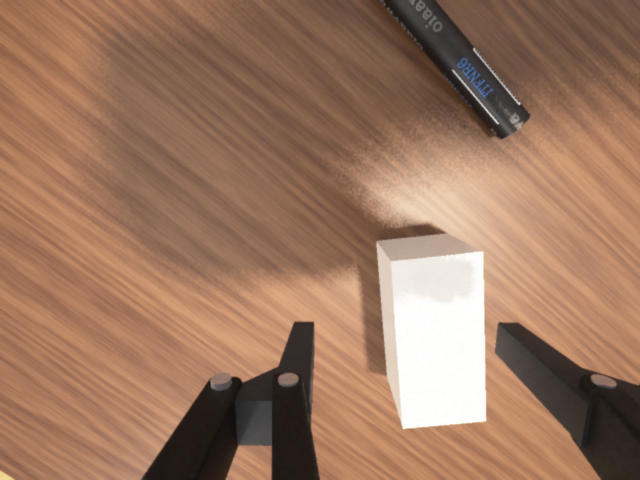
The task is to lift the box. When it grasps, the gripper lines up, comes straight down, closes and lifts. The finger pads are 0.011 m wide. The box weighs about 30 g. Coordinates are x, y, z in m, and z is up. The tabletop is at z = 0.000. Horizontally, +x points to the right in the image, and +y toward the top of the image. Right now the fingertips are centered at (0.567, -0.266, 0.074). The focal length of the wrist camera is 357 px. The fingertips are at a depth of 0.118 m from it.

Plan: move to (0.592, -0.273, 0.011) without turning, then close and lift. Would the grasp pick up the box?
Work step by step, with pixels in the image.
Open fingertips: (367, 291) and (486, 292)
Their height above the table: 0.011 m
Way in: clear.
The fingers overlap it by 0.030 m from their tips.
Width at the pads: 0.037 m
Once gripped, the pads press on it head-on.
Weight: about 30 g
Center of mass: (427, 324), 0.013 m horizontally from the middle of where it's gripped
The pads can hold that.
Answer: Yes
